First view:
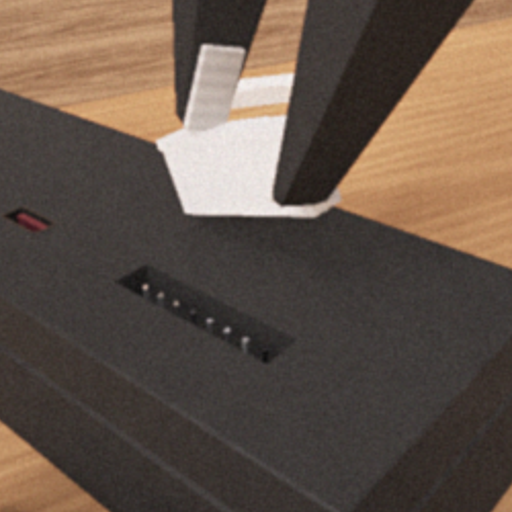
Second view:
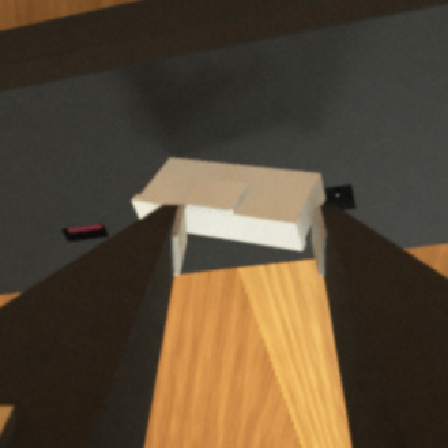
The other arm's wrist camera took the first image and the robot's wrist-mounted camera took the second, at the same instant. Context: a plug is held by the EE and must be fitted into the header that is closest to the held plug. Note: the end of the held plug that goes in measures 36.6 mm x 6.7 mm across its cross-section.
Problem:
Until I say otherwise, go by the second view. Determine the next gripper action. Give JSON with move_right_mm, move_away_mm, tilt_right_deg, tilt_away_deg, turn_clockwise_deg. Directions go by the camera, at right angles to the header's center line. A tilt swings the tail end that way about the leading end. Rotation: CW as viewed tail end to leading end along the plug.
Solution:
{"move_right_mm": 8.7, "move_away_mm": 15.8, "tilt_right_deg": 17, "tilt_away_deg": -8, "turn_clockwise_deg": -3}
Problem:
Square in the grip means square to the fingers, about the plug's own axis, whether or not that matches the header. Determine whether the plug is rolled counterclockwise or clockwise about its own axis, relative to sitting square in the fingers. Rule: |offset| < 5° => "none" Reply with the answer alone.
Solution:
counterclockwise
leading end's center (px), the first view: (257, 208)
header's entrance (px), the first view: (200, 309)
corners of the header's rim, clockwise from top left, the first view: (114, 281), (146, 264), (298, 340), (266, 364)
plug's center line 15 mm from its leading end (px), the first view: (231, 130)
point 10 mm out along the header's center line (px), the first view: (194, 259)
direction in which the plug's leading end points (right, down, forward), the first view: [0.30, 0.92, 0.25]
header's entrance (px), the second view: (278, 206)
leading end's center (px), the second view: (245, 176)
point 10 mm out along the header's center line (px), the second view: (274, 233)
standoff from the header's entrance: 11.0 mm
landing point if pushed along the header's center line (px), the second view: (251, 148)
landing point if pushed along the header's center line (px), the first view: (261, 259)
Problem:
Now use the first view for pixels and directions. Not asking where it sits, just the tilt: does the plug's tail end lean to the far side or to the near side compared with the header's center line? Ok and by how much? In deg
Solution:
far side, 13°
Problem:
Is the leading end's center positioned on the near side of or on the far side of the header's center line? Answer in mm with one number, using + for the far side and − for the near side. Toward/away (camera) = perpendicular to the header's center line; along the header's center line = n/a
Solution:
13.8
